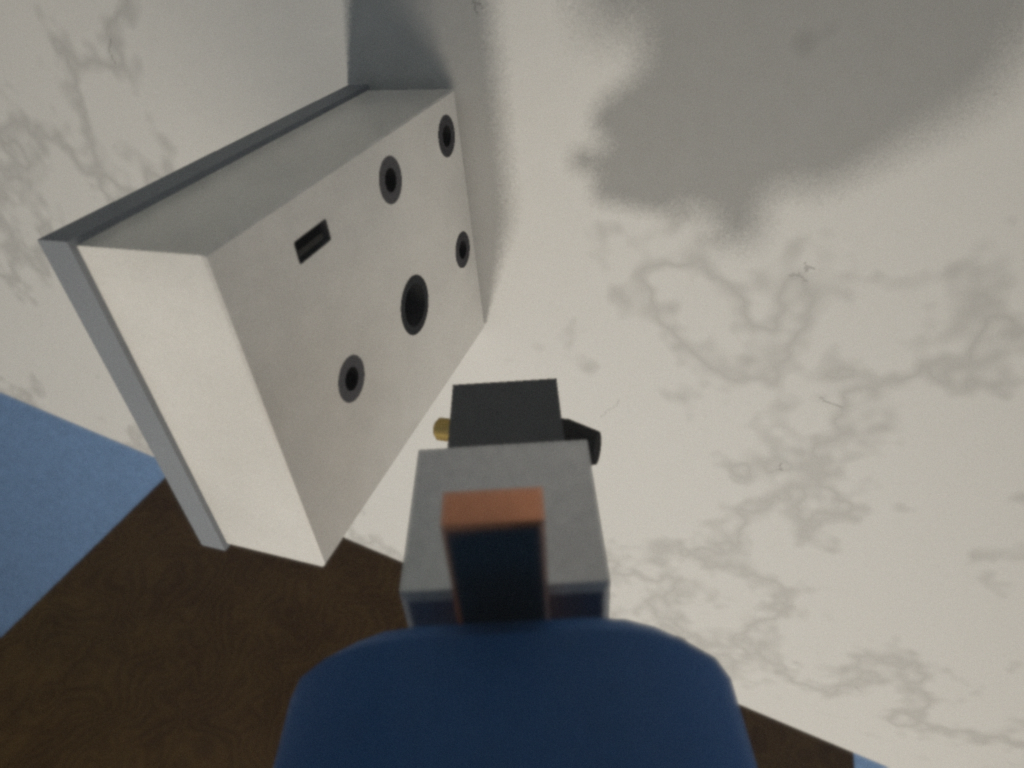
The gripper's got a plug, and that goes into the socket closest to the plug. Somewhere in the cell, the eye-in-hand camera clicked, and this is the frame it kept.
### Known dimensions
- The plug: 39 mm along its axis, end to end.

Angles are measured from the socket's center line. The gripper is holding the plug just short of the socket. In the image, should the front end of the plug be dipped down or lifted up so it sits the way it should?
up

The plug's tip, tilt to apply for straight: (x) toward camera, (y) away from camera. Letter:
x

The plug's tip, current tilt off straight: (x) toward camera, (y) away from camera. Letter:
y

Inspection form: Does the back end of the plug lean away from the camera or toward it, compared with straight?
The back end leans 1.8° toward the camera.

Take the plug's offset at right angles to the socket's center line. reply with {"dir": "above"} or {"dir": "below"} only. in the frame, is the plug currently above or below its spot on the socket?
{"dir": "below"}

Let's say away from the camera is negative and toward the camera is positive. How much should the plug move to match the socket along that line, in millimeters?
+2 mm

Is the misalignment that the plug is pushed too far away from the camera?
Yes
